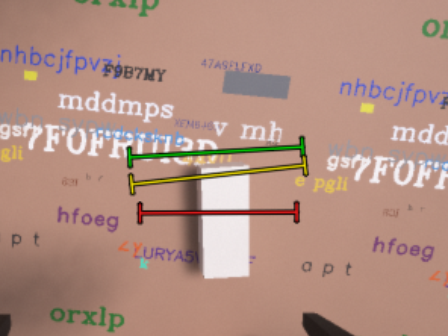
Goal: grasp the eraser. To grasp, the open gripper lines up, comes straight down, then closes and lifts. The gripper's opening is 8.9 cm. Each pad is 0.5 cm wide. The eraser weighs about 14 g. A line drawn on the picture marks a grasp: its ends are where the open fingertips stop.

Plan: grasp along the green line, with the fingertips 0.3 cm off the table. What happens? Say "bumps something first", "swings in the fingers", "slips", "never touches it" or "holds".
never touches it
